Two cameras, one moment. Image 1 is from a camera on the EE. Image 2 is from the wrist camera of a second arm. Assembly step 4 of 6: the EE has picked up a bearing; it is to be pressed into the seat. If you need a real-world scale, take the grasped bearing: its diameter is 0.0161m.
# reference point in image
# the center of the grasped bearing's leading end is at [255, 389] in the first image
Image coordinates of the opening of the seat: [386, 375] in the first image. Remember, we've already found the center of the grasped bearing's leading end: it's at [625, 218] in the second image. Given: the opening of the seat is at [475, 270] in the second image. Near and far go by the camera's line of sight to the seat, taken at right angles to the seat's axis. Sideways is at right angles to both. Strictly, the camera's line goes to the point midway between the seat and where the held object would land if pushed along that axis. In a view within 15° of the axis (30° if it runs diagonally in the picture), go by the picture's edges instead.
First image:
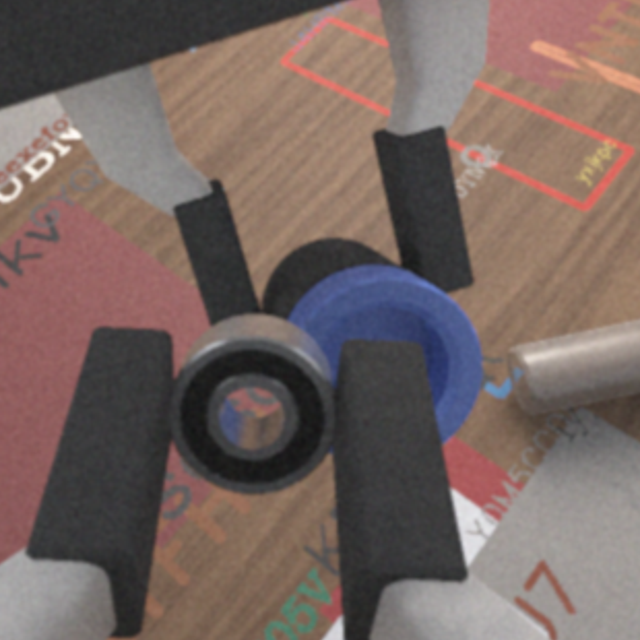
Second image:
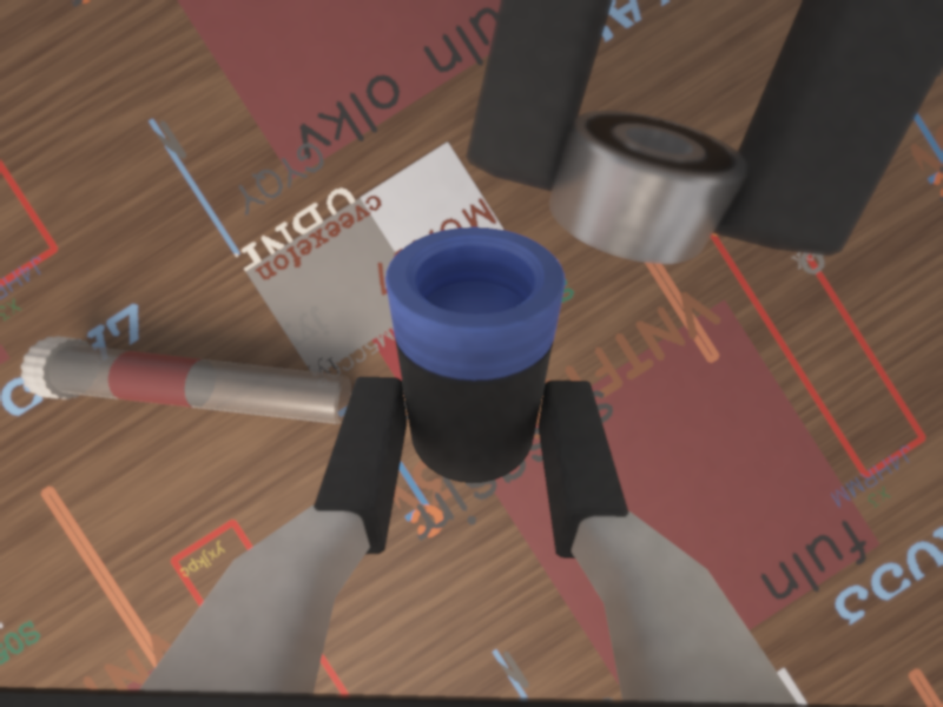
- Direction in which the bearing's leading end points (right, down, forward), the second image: [-0.13, 0.69, 0.71]
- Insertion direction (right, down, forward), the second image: [-0.01, 0.70, 0.71]
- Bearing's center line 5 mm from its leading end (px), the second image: [646, 169]
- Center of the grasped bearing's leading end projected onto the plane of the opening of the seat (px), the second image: [600, 306]
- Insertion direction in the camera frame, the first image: [-0.07, -0.20, 0.98]
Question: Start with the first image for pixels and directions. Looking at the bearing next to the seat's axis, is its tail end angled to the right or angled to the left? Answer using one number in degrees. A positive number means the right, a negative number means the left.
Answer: -6.9
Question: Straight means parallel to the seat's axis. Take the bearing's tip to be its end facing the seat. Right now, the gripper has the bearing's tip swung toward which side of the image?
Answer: Right
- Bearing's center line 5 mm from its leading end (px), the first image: [253, 407]
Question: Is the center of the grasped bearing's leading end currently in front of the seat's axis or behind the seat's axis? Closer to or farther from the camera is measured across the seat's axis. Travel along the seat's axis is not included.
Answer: In front
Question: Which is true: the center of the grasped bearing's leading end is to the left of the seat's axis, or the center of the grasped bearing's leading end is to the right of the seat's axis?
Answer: Left
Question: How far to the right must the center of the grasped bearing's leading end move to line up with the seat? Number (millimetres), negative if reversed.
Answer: +14
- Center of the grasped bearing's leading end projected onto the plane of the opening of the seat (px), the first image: [247, 357]
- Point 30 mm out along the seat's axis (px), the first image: [479, 490]
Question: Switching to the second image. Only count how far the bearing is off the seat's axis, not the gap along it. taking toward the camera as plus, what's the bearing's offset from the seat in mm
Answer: +5 mm
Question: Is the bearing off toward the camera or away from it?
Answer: toward
